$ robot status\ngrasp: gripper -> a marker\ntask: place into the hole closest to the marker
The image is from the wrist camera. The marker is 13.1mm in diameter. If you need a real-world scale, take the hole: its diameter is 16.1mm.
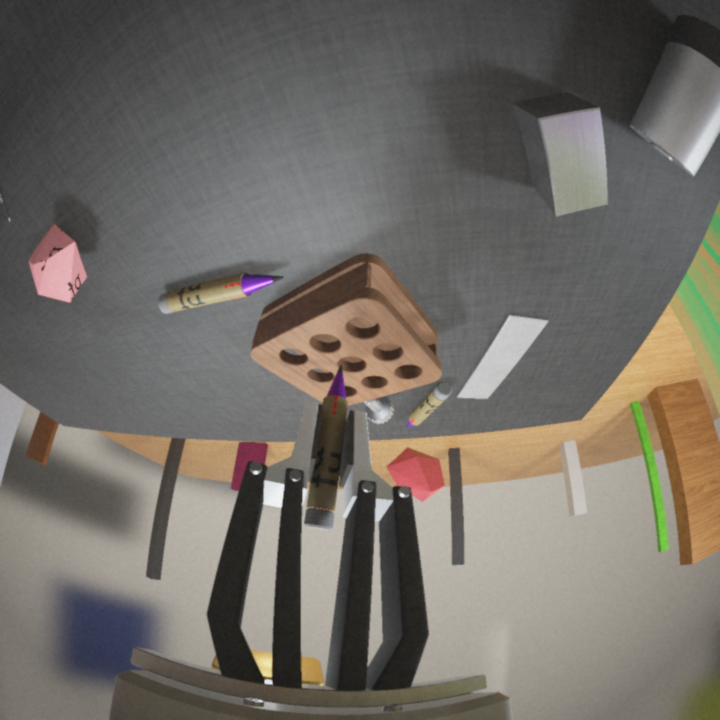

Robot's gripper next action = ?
Swing the marker's rear end 3° right, pivoting on its leading end. Shift the marker 6.0 mm right. Then push it straight in.
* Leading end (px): [341, 365]
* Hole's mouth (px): [351, 365]
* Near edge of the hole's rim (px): [352, 357]
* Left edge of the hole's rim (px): [337, 364]
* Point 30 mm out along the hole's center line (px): [348, 415]
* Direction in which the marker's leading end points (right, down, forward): [0.09, -0.83, 0.55]
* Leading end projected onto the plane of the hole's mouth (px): [341, 363]
